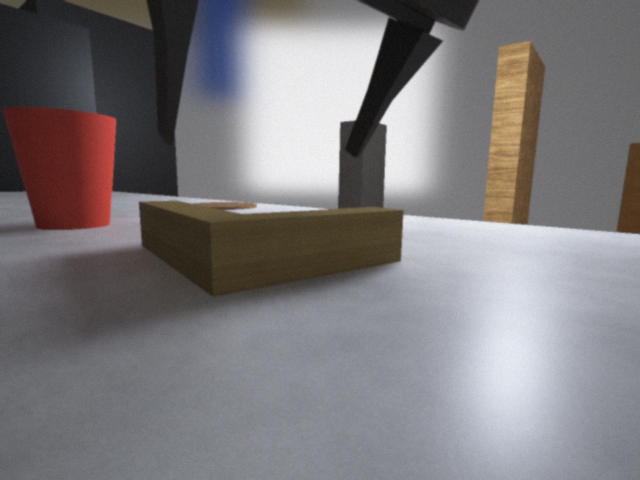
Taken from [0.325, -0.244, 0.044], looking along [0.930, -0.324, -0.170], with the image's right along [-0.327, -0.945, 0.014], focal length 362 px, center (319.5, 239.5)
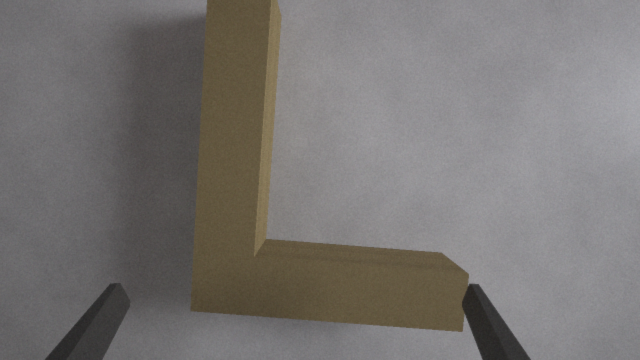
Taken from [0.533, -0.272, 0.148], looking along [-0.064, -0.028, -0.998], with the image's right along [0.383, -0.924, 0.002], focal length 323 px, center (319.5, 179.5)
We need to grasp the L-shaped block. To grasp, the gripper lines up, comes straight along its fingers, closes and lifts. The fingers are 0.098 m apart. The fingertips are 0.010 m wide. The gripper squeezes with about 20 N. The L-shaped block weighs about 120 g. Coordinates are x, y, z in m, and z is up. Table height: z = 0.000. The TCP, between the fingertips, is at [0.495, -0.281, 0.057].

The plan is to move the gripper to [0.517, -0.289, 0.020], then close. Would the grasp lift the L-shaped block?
No.

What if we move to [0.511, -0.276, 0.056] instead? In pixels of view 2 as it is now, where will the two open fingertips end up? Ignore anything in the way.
[131, 233] and [472, 234]

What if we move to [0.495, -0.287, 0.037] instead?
[178, 275] and [456, 275]

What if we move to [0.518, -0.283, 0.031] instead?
[197, 206] and [465, 206]

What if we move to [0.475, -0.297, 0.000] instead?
[217, 292] and [426, 292]
